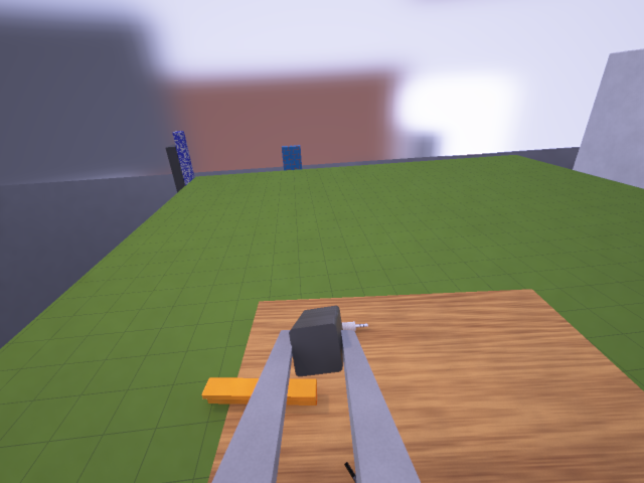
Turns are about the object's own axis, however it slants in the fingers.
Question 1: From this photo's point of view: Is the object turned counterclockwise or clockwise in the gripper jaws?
Counterclockwise
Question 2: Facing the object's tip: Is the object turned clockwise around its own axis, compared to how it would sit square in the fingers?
Yes
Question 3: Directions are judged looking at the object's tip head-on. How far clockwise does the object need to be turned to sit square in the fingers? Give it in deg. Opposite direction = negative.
-10
